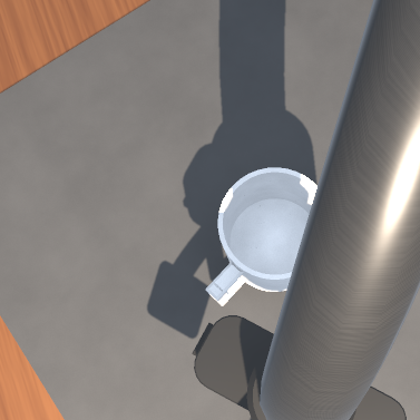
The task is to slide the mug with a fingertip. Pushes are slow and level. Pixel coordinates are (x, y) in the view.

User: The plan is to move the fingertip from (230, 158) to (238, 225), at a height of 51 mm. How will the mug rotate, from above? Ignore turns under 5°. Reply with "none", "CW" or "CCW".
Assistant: CCW

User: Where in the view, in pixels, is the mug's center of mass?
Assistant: (269, 240)

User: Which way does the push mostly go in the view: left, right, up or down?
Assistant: down
